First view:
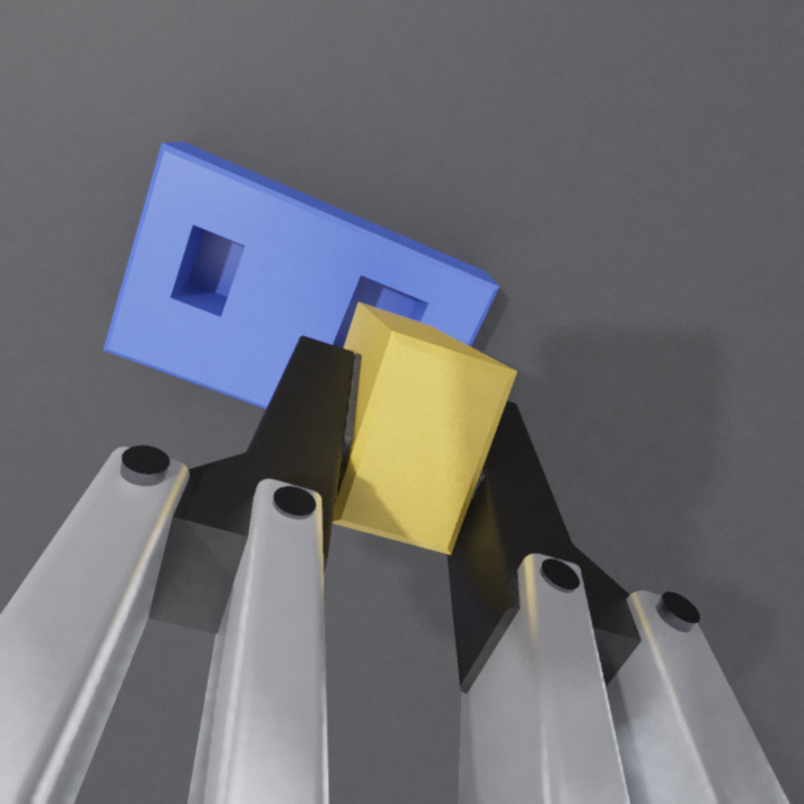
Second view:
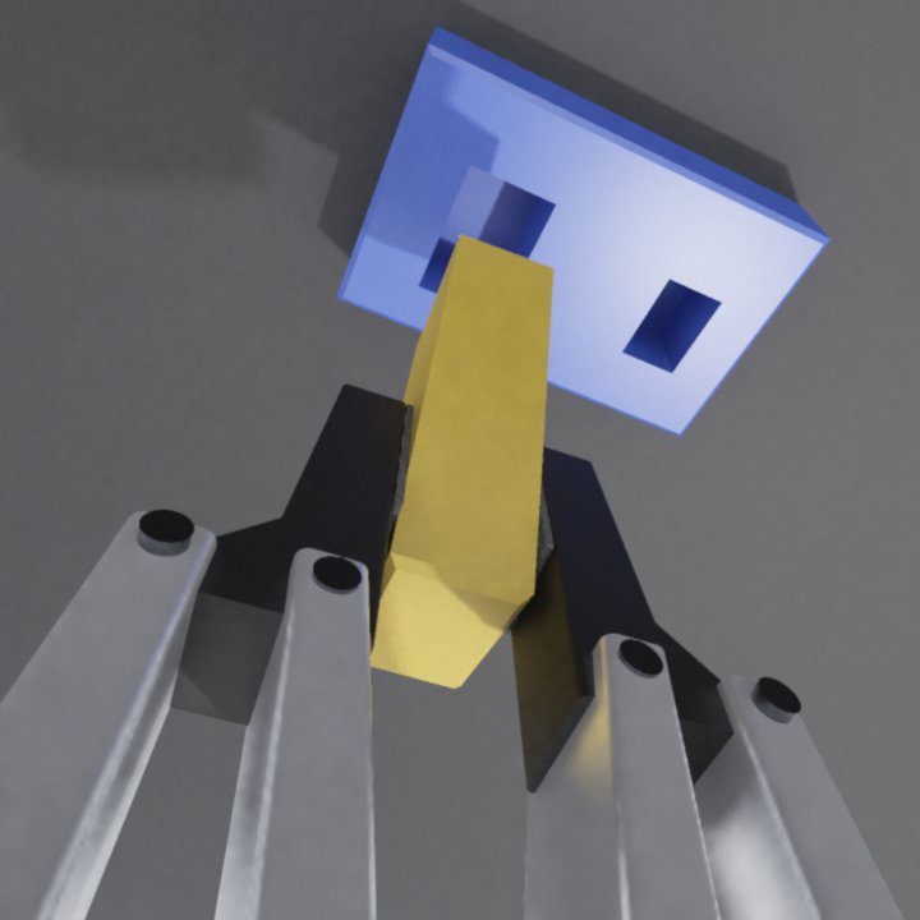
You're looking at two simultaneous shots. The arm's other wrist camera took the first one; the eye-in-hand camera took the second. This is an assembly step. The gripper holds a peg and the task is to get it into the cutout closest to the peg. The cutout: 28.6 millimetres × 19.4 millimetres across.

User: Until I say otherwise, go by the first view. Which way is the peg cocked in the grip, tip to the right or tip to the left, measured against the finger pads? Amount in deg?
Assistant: left, 1 deg
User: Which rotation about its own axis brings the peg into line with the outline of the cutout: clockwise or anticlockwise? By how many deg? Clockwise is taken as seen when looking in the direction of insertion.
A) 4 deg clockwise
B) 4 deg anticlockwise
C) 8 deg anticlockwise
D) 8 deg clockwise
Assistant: A
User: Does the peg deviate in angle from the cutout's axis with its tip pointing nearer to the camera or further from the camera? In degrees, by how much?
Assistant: further, 10 deg
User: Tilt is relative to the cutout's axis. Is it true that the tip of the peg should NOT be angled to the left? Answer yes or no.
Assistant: yes
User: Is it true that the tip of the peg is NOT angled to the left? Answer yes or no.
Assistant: no
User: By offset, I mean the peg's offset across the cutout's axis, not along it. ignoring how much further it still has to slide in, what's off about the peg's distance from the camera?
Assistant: it's too close
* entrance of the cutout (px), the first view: (374, 337)
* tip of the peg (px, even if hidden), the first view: (376, 368)
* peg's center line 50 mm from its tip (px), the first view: (404, 417)
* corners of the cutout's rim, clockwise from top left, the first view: (360, 274), (428, 302), (386, 396), (321, 371)
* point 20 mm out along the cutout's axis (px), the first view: (376, 361)
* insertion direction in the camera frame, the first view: [-0.05, -0.37, 0.93]
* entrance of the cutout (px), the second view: (484, 246)
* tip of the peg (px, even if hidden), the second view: (482, 305)
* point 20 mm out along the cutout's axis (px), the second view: (482, 286)
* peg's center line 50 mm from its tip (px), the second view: (447, 516)
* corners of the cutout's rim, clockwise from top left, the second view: (470, 164), (556, 204), (497, 319), (418, 286)
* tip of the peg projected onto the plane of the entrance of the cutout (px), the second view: (485, 249)
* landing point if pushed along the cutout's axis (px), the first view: (373, 335)
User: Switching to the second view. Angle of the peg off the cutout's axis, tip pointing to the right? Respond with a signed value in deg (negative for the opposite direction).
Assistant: +4
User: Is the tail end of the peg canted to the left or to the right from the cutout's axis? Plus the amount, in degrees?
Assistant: left, 4 deg
